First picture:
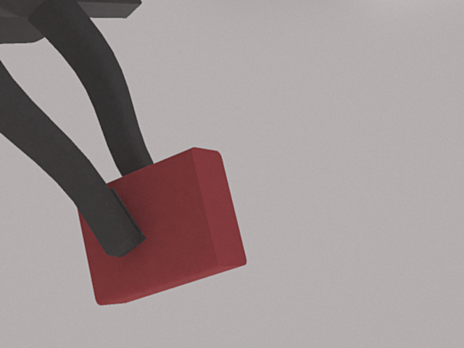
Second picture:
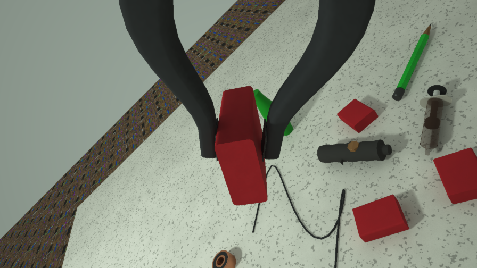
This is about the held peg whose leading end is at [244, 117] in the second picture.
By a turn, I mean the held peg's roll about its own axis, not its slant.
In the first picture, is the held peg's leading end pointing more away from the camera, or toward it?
toward
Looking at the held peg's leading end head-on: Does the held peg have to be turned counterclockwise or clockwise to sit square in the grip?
counterclockwise
